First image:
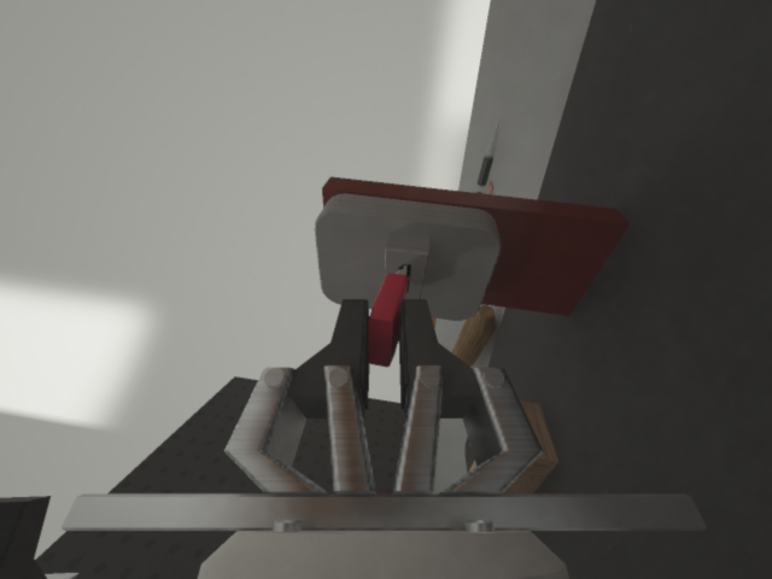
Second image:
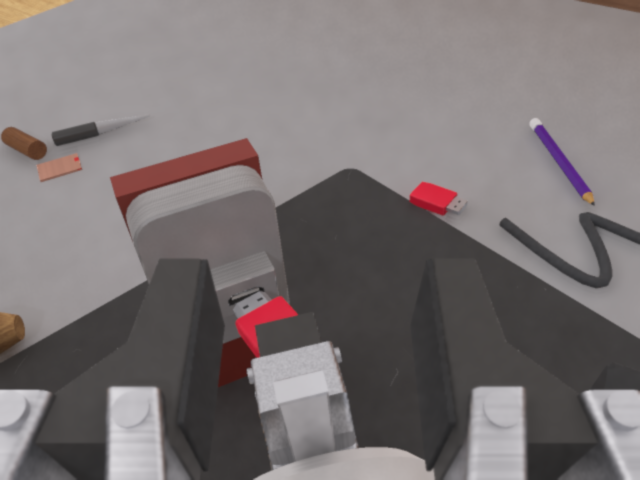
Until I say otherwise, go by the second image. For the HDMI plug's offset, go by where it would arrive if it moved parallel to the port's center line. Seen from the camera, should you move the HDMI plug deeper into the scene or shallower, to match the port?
Deeper

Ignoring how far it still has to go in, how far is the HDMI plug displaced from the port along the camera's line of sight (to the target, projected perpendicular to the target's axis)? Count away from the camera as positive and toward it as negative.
-1.0 mm

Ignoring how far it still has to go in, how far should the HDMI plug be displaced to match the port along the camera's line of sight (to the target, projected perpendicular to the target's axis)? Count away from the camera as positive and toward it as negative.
+1.0 mm

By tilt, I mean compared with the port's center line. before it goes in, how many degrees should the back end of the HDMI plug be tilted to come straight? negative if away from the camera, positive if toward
-3°

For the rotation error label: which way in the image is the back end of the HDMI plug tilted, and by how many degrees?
Right, 10°

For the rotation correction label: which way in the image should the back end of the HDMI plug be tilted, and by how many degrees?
Left, 10°
